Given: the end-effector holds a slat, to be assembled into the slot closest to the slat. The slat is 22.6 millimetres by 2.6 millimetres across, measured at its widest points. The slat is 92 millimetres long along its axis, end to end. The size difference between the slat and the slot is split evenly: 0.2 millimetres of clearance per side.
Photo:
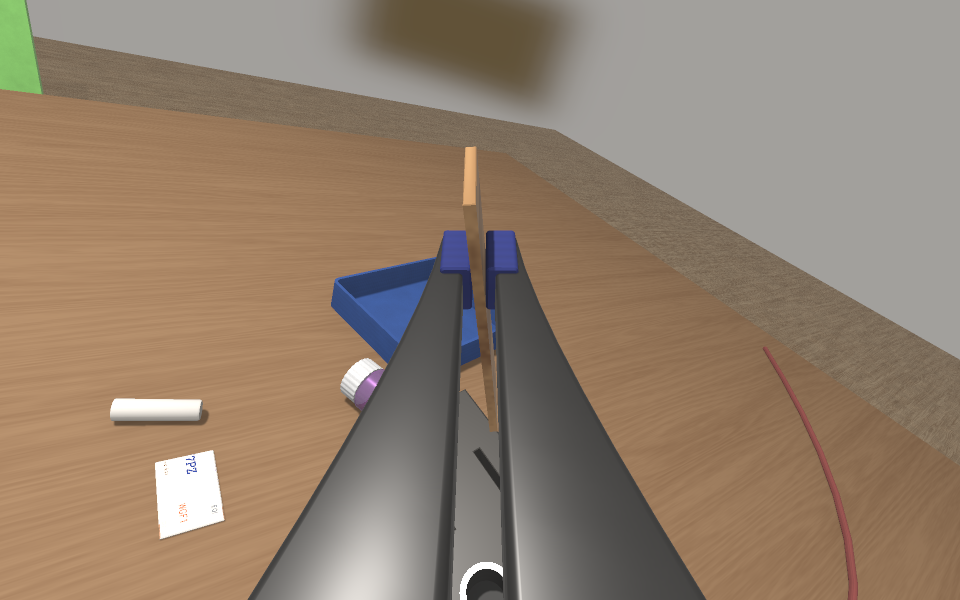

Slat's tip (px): [493, 402]
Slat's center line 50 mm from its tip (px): [483, 308]
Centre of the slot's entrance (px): [491, 471]

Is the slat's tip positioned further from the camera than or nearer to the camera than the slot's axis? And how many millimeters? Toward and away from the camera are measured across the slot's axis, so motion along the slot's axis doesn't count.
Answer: Further, 3.8 mm

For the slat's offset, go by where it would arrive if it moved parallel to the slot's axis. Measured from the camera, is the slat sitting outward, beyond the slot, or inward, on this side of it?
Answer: Outward
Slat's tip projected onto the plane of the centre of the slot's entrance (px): [490, 462]
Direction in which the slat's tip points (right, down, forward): [0.08, 0.68, 0.73]

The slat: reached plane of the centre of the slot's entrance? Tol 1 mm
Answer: No

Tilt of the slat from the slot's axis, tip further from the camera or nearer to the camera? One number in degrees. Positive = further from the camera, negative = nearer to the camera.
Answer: 3

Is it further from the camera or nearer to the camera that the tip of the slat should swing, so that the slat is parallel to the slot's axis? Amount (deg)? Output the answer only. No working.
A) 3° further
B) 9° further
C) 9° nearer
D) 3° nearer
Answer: D

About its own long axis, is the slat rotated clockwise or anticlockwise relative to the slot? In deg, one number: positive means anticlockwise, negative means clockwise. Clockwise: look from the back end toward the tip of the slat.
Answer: -33

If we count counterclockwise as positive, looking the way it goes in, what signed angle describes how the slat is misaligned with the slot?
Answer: -33°
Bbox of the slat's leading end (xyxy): [488, 376, 497, 432]
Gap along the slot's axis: 43.8 mm
